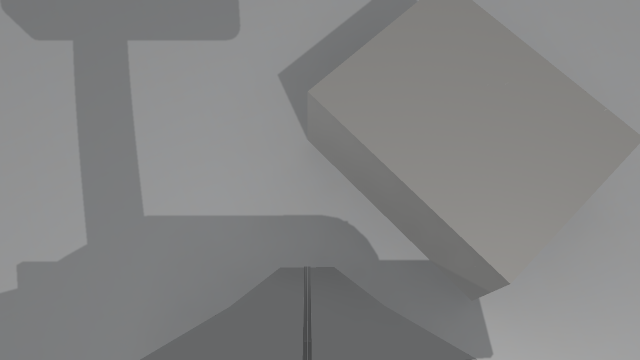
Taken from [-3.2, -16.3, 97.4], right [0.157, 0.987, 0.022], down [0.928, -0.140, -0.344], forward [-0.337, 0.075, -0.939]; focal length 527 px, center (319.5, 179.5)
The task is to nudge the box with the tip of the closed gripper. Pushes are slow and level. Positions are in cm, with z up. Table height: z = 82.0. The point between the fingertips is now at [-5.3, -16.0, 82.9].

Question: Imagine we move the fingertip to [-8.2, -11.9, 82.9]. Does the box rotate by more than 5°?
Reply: No

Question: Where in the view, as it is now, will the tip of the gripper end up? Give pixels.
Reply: [428, 170]
